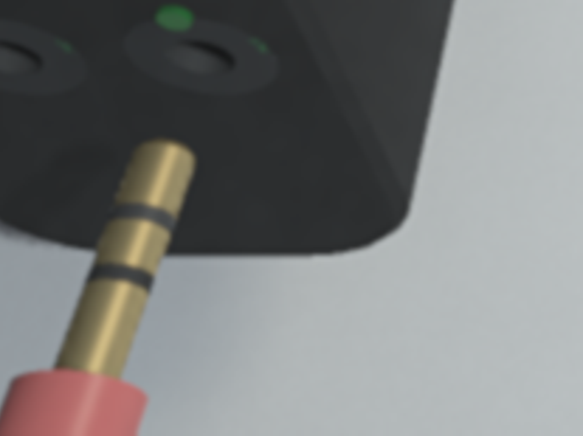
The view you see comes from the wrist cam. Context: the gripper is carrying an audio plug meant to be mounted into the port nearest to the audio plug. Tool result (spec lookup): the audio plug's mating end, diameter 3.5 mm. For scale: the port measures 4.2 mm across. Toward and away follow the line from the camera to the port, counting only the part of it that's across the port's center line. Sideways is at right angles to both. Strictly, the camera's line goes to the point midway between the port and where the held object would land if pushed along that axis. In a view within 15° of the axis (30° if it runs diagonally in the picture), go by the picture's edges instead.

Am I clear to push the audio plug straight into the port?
Yes. It's lined up and straight, so push it straight in.
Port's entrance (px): (202,57)
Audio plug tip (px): (167,148)
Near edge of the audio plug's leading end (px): (170,140)
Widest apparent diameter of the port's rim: 70 px
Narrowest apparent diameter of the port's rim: 32 px
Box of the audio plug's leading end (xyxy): [146, 139, 188, 158]
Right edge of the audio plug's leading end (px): (188,153)
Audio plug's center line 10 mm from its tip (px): (107,316)
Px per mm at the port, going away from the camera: 7.6
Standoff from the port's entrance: 6 mm
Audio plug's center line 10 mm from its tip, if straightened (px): (107,315)
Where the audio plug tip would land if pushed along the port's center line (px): (200,57)
